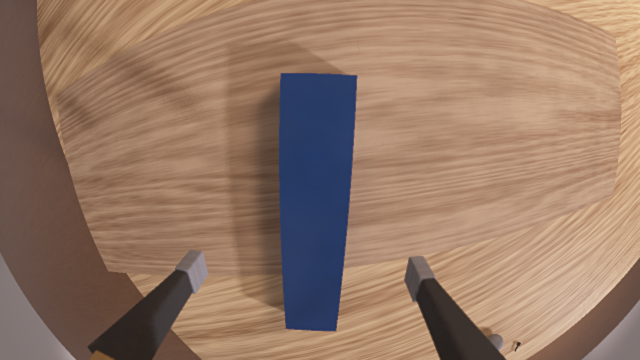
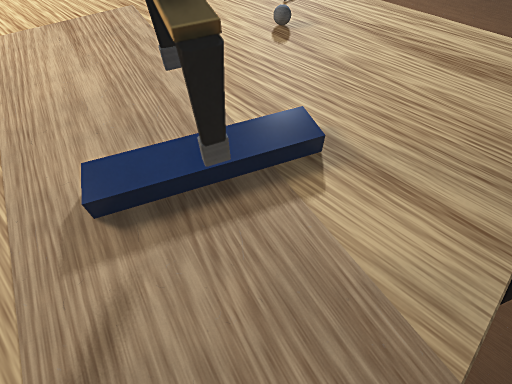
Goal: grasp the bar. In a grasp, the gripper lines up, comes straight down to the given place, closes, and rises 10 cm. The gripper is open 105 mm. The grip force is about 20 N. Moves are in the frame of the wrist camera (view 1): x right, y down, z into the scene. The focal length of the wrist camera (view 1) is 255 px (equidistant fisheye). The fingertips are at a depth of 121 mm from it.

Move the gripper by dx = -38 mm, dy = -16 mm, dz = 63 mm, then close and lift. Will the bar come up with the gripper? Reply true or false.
false

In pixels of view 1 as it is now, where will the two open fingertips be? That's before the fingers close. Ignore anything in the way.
[195, 215] and [327, 220]

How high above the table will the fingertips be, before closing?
3 mm

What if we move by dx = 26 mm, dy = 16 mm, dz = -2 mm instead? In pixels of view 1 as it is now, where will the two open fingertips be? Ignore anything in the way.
[253, 296] and [448, 293]

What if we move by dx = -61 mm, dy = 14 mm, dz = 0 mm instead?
[127, 272] and [286, 296]

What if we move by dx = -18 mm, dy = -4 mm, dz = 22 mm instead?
[195, 244] and [365, 251]

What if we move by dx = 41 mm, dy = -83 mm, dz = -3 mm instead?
[278, 101] and [475, 111]
